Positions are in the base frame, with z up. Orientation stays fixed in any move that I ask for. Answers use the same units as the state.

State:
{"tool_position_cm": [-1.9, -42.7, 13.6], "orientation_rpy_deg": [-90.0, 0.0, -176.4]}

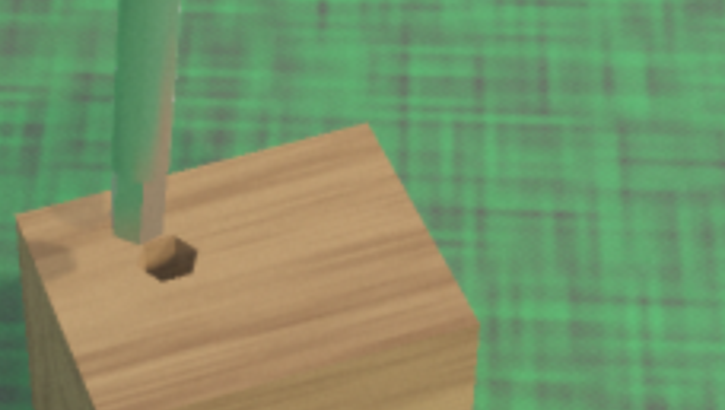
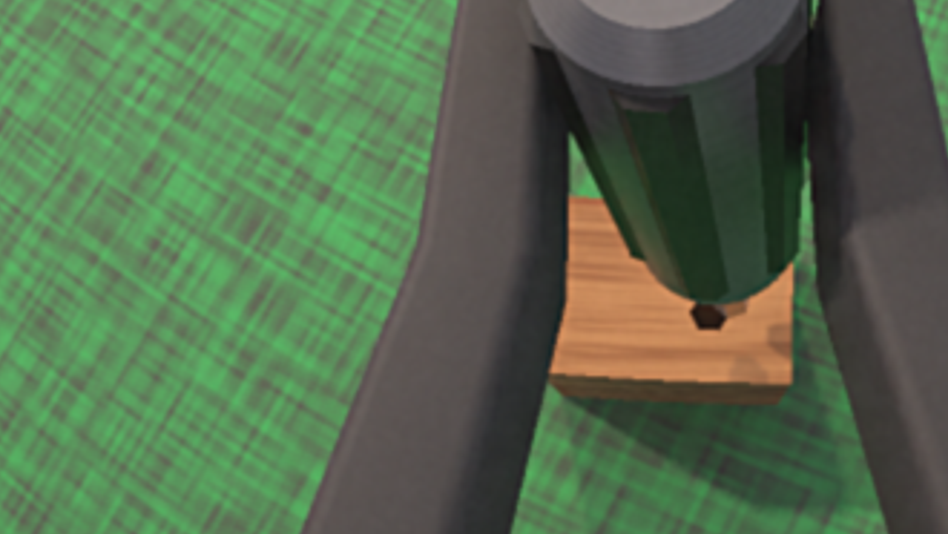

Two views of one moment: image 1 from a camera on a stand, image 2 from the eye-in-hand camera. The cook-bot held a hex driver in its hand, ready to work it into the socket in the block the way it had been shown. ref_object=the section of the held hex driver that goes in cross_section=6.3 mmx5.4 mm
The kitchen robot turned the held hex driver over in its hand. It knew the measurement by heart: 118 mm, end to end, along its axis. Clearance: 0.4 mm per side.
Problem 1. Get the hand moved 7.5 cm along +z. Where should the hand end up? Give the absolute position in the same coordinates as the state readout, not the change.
[-1.9, -42.7, 21.1]
